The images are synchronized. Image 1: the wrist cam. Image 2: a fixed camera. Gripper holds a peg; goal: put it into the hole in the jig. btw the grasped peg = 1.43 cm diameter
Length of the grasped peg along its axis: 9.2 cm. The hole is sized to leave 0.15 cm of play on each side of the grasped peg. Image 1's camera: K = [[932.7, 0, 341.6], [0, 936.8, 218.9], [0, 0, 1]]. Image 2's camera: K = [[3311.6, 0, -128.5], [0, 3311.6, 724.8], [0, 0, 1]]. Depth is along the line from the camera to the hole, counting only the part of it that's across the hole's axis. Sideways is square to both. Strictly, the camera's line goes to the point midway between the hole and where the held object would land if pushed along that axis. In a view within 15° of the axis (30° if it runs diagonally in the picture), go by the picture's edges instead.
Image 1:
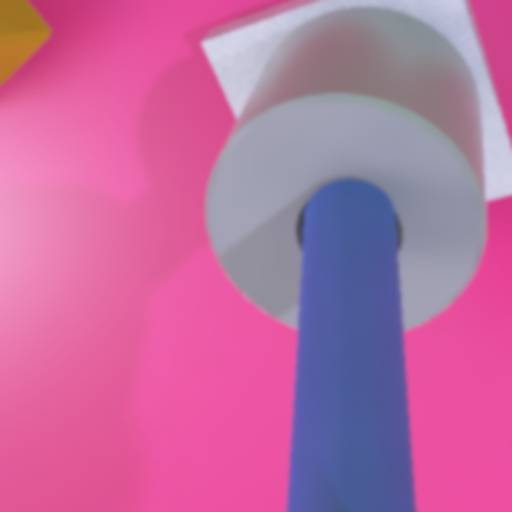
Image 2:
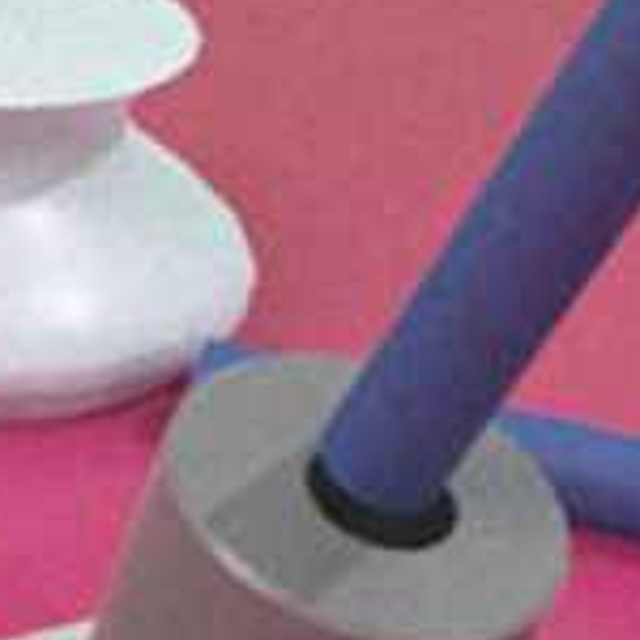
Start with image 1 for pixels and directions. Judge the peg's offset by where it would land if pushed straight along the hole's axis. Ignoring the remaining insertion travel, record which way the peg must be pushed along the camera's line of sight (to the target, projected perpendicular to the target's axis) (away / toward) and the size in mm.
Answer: Away, 3.8 mm
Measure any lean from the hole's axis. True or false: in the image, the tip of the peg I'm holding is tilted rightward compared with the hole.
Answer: False
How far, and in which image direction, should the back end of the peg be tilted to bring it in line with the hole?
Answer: 7° to the left
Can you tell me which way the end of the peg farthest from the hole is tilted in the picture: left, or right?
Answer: Right
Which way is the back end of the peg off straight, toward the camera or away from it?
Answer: Away from the camera, by 4°.
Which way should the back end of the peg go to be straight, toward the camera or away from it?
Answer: Toward the camera, by 4°.
